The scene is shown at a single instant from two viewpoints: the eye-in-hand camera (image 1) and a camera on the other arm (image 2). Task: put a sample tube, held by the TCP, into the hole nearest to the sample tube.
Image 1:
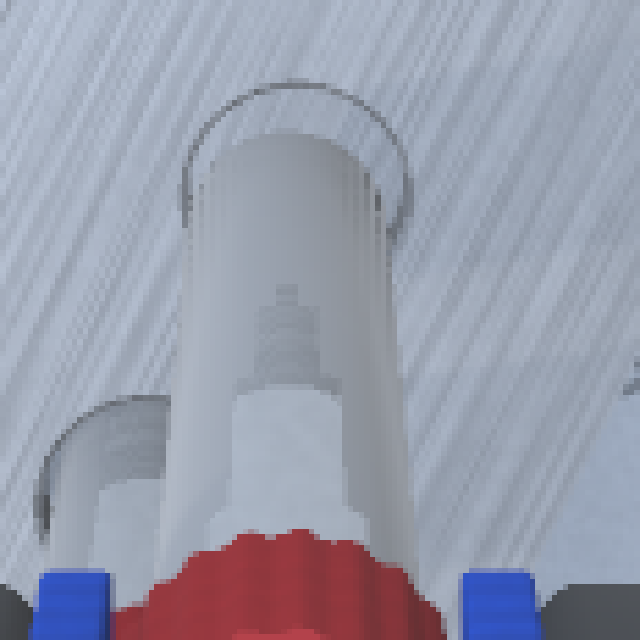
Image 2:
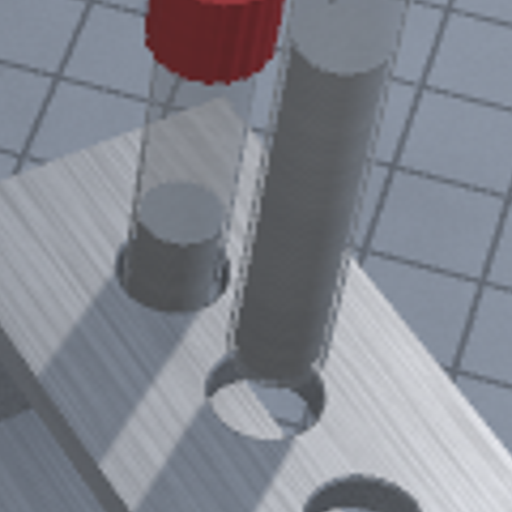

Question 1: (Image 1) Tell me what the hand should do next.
It's lined up and straight, so slide it straight in.
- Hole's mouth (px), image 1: (297, 197)
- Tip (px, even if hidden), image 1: (287, 224)
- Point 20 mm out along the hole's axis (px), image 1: (298, 302)
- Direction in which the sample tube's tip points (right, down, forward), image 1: [0.00, -0.19, 0.98]
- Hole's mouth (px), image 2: (265, 392)
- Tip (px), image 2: (275, 353)
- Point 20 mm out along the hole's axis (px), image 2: (293, 257)
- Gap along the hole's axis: 0.0055 m
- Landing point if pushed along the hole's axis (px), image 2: (268, 389)
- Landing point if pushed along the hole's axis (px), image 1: (286, 197)
